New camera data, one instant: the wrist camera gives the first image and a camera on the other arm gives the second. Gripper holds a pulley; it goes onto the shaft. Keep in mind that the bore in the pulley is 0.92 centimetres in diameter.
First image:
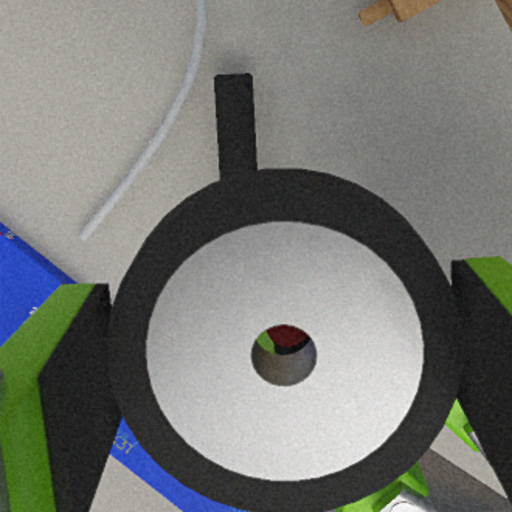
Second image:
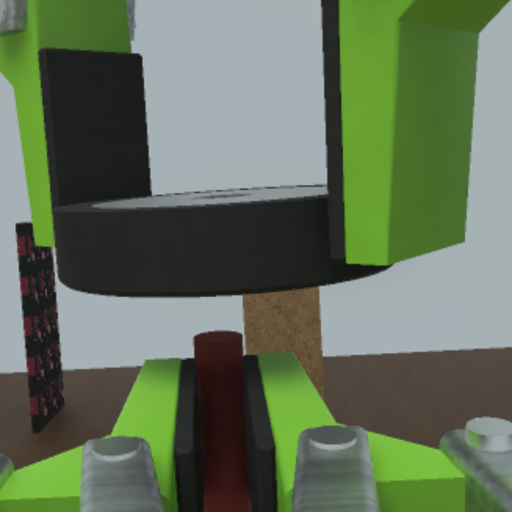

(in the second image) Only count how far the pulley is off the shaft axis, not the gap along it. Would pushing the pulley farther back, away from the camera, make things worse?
Yes

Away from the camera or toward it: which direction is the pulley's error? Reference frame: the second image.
Away from the camera.

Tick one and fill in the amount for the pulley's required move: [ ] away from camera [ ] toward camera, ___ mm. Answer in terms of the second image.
Toward camera, 3.3 mm

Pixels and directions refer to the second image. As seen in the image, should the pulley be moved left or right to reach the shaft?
Left

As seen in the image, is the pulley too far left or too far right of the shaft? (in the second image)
Too far right
